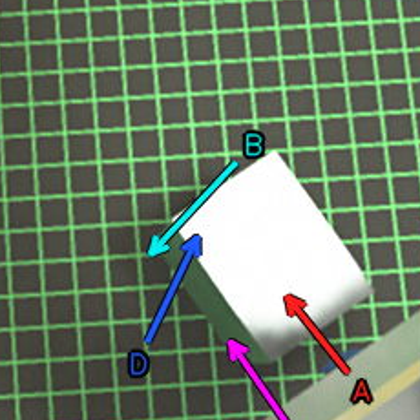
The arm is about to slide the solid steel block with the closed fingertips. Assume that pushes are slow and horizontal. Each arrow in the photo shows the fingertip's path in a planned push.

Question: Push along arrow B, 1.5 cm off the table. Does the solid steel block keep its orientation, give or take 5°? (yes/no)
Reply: no
